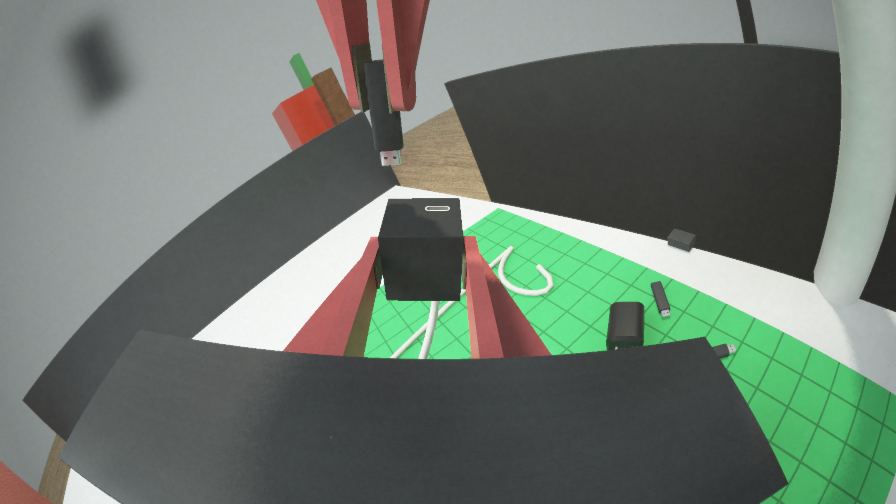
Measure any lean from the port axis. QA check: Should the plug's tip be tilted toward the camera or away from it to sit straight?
The tip should be tilted 3.5° toward the camera.
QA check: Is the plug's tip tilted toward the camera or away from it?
The tip is tilted 3.5° away from the camera.
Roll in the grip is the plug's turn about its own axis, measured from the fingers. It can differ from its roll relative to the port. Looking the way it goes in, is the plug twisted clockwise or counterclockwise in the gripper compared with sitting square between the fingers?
It's twisted counterclockwise in the gripper.
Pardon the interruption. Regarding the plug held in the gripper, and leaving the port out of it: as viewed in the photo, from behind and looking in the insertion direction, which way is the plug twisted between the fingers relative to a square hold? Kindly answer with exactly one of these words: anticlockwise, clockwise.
anticlockwise
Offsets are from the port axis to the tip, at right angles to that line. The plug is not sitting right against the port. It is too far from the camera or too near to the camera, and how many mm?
Too far from the camera, by 10.0 mm.
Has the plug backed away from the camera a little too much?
Yes
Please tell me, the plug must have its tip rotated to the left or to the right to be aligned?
To the left.
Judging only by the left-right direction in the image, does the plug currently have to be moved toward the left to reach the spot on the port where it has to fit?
No
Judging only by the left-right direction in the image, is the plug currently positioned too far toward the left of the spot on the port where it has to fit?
Yes
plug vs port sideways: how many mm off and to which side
17.8 mm, left
